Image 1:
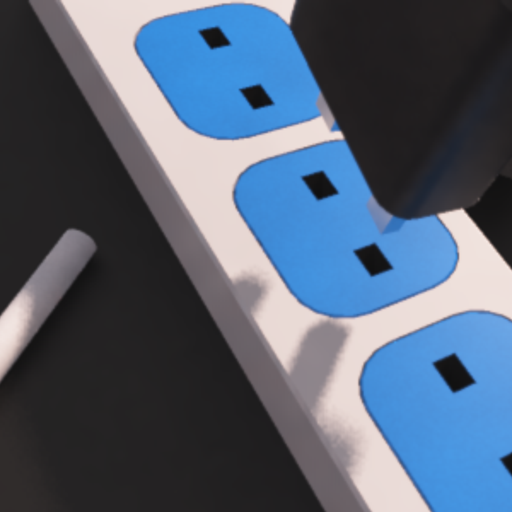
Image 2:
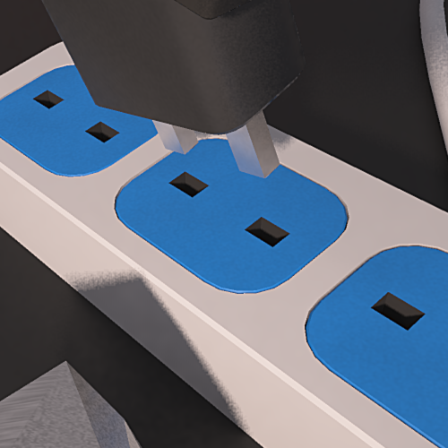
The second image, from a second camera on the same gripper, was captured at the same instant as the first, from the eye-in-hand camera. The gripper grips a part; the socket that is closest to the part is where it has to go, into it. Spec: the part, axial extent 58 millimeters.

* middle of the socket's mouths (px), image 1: (346, 221)
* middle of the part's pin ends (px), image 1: (356, 168)
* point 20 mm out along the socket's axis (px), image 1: (348, 140)
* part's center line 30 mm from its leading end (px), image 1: (417, 49)
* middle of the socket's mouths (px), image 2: (226, 206)
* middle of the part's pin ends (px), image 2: (218, 157)
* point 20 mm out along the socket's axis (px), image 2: (226, 126)
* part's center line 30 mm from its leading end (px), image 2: (160, 13)
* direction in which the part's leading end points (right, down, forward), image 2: [0.44, 0.64, 0.63]
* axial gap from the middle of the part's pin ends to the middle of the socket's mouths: 13 mm
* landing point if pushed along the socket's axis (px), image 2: (219, 209)
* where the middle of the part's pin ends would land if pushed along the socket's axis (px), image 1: (353, 220)
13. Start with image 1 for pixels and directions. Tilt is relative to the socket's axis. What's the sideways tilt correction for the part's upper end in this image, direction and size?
Left, 16.0°
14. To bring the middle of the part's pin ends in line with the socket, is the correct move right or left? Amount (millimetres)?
left, 2 mm
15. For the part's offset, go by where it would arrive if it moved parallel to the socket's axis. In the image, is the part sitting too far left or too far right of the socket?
Right
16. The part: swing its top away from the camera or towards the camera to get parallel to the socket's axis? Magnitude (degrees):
away, 9.4 degrees
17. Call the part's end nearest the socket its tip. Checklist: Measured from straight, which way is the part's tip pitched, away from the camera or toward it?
The tip is pitched 9.4° away from the camera.
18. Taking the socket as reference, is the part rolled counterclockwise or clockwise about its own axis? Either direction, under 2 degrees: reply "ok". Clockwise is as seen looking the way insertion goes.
ok
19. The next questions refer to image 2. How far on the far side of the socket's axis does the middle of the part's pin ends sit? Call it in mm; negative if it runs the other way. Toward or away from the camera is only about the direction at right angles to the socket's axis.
-1
